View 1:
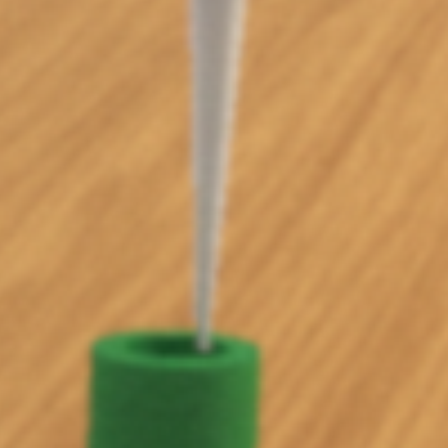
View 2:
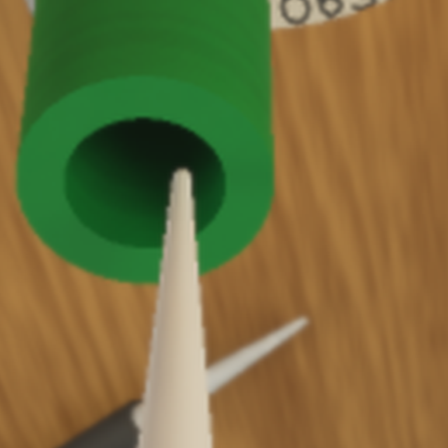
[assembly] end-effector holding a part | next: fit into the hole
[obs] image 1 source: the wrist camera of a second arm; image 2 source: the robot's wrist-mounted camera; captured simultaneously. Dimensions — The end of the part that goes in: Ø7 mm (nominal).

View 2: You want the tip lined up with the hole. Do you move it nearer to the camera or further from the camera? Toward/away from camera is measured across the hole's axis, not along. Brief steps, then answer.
View 2: tip at [181, 176], hole at [144, 184]
View 1: tip at [202, 347], hole at [176, 347]
Let g be the gap along the axis, d the offset away from view 2's camera, and s the offset to the right in view 2
s ≈ 3.1 mm
In view 2 it looks -0.8 mm out along the axis: 0.6 g + 0.8 d - 0.01 s = -0.8
In view 1 it looks 0.0 mm out along the axis: 0.98 g - 0.19 d - 0.11 s = 0.0
Solving: g = 0.1 mm, d = -1.1 mm
=> Further

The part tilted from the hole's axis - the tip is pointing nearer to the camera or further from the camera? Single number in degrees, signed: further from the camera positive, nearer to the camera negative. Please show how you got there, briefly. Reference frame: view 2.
If it were straight, the part would be seen about 37° from end-on
It's seen about 37° from end-on
Its tail end leans 37 - 37 = 0°
=> 0

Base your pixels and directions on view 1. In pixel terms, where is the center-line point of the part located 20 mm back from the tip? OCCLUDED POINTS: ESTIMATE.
[209, 190]

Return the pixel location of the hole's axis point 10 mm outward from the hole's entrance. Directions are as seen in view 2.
[141, 259]

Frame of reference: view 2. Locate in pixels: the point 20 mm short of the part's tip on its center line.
[177, 331]

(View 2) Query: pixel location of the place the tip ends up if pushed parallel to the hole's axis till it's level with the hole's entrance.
[181, 175]

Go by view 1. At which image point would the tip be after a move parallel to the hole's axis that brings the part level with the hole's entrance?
[201, 349]
